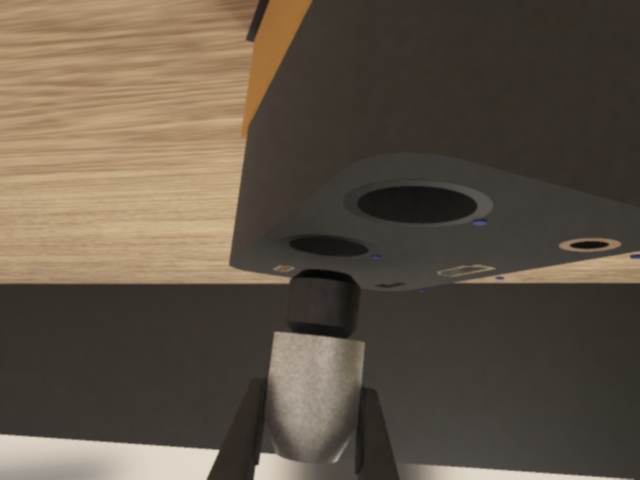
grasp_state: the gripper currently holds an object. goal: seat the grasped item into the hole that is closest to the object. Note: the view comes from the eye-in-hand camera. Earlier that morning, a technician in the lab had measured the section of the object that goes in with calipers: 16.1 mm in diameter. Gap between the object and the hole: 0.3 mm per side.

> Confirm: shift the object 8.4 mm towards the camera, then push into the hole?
Yes. It's already straight, so go ahead.
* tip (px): (326, 274)
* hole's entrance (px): (328, 247)
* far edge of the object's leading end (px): (326, 277)
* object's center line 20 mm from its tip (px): (316, 365)
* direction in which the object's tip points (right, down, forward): [0.11, -0.97, 0.23]
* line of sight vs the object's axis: 81°
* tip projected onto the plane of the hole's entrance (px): (328, 255)
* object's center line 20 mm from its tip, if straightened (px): (318, 366)
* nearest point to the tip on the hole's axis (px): (326, 267)
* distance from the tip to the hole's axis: 8.4 mm
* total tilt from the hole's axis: 1°
